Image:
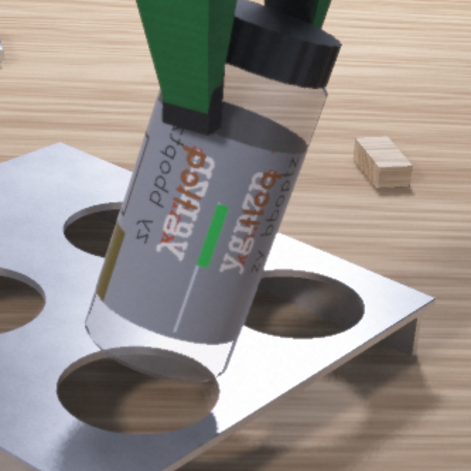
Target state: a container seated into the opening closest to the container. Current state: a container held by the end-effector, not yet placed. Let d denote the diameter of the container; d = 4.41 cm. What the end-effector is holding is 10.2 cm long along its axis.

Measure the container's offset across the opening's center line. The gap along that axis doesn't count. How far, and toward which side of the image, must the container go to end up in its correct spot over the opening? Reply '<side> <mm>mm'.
left 4mm
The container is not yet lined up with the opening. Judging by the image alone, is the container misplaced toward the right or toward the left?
Toward the right
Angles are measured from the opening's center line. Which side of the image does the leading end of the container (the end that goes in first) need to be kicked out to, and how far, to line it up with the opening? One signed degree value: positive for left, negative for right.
-16°
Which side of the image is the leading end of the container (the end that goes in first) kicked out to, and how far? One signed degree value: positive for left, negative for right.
16°
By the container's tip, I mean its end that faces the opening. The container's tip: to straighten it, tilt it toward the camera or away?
Away, by 8°.
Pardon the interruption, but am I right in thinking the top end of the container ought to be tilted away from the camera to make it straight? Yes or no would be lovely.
No
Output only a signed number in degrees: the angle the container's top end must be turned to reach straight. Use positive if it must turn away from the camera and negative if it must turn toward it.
-8
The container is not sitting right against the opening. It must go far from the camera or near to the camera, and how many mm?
Far from the camera, by 2 mm.
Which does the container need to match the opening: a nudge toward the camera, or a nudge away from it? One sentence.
It needs a nudge away from the camera.
